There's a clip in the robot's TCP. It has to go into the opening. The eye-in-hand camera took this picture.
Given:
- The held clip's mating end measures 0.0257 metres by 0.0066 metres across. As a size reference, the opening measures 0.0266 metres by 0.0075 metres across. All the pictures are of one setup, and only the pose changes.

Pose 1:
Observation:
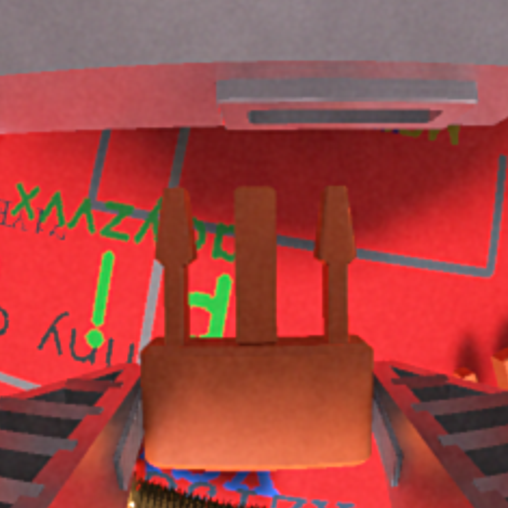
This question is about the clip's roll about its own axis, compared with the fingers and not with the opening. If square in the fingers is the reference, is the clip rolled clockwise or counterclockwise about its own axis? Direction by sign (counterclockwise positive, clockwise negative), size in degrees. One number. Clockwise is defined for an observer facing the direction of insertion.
0
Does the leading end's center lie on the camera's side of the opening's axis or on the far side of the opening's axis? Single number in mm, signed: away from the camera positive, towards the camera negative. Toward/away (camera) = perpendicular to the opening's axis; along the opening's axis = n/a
-1.5
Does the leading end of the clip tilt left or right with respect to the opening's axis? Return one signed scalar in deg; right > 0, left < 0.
0
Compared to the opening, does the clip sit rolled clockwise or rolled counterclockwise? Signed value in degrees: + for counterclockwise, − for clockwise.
-2
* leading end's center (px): x=254, y=189

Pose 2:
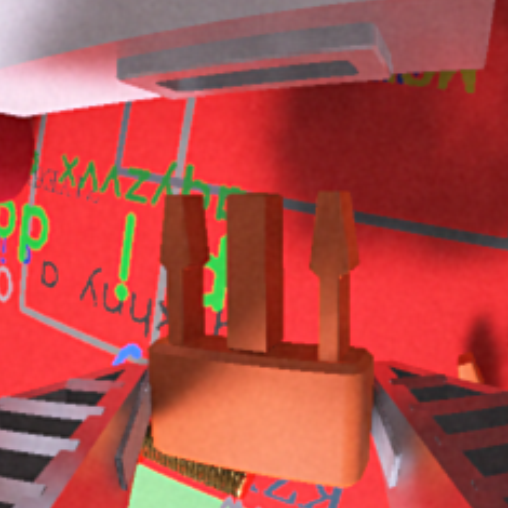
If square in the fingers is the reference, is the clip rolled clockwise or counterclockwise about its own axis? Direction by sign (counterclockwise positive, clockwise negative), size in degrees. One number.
23
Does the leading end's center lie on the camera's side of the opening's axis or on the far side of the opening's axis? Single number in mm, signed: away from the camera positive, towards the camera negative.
0.1
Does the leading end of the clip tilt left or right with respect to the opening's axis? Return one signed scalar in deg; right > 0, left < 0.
0
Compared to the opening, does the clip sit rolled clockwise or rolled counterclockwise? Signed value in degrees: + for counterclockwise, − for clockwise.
0
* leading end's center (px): x=255, y=193

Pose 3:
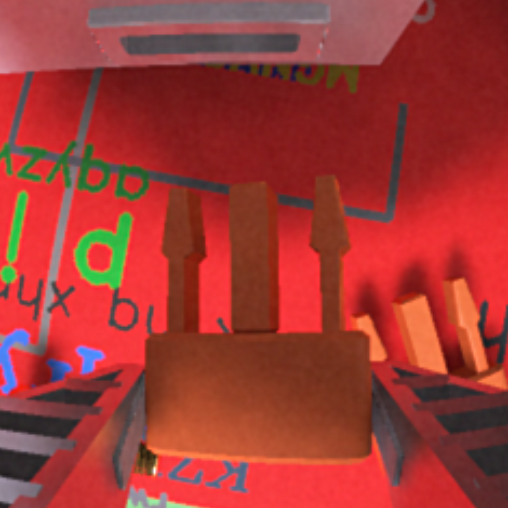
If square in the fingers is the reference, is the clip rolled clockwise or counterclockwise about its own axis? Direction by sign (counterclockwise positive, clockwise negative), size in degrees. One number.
14
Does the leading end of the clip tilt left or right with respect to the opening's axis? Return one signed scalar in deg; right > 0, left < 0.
0
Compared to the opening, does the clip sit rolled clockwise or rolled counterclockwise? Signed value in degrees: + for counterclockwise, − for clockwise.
15
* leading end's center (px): x=254, y=188

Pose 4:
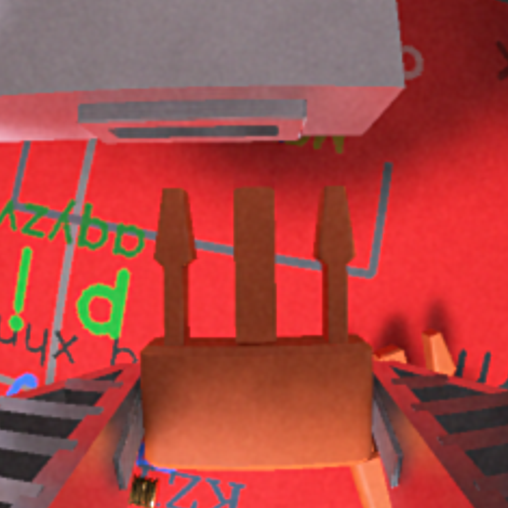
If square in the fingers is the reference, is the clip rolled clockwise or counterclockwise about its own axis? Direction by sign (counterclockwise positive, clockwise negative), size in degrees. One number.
0
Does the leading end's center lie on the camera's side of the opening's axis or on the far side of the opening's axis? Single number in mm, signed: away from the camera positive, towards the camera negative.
-11.7
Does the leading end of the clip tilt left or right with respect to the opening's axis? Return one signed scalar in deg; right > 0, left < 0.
0
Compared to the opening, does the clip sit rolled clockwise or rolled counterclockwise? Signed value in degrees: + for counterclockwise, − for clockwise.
0
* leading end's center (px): x=253, y=190

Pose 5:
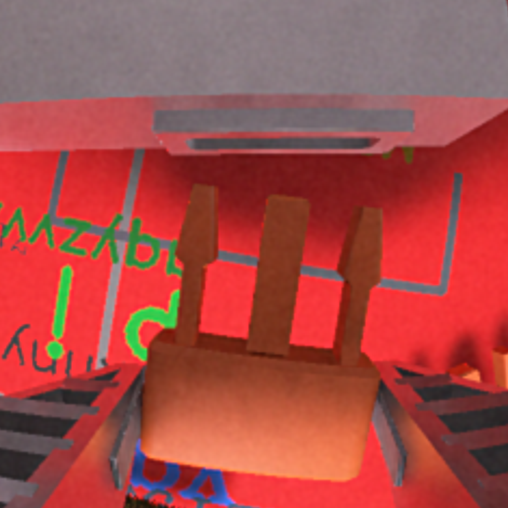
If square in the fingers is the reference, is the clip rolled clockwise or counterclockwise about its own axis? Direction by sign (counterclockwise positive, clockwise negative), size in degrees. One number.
0
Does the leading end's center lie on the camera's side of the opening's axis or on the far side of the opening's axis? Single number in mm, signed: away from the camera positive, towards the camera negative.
-5.7
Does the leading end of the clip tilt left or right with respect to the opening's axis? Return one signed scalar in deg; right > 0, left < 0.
9
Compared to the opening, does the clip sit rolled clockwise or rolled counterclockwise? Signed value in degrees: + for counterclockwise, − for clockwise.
0
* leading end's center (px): x=287, y=196

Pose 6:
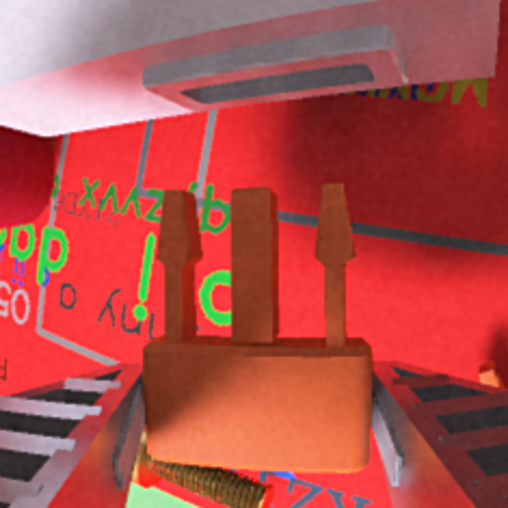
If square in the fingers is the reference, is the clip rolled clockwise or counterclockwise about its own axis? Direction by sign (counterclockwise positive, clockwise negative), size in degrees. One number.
11
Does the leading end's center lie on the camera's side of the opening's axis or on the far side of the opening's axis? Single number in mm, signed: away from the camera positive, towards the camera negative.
0.8
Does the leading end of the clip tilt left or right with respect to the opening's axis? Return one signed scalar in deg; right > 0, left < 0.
0
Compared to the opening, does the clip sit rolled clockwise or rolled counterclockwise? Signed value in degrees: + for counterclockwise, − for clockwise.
-14
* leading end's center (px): x=254, y=189

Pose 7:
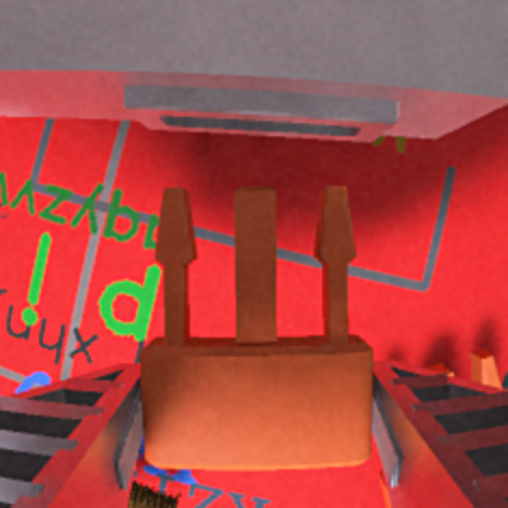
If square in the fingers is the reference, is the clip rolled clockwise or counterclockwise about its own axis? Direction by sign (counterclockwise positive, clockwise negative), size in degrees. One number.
0
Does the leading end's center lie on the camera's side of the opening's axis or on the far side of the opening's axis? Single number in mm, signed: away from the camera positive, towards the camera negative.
-0.1
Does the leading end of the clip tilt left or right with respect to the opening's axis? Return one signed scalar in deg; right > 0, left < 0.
-4
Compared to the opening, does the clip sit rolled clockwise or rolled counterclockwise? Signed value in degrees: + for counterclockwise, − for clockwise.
0
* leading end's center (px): x=254, y=189

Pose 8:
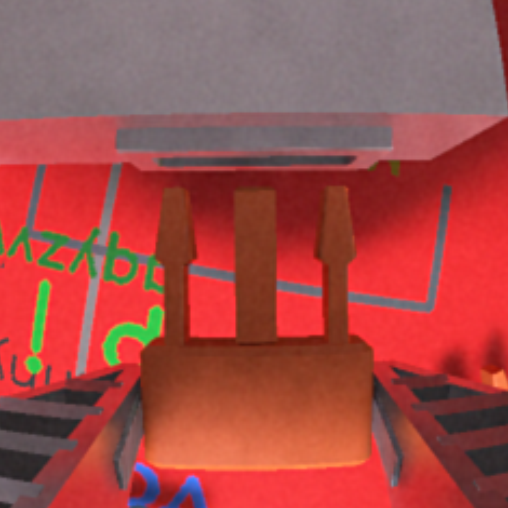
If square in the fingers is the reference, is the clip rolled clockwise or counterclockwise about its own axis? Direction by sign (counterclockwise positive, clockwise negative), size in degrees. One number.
0
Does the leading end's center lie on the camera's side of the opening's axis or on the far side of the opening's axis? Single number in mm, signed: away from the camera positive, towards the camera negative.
0.0
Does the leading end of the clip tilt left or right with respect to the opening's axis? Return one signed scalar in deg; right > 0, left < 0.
0
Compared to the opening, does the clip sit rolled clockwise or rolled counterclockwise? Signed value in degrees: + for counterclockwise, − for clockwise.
0
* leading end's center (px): x=254, y=189
